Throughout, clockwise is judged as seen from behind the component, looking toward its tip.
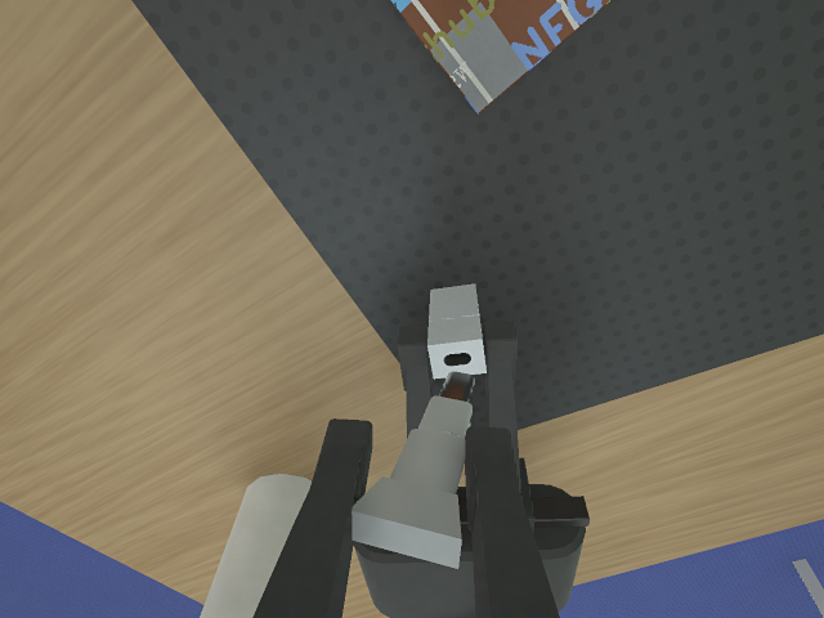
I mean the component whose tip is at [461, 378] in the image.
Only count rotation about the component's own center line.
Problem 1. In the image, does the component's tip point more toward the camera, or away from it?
away
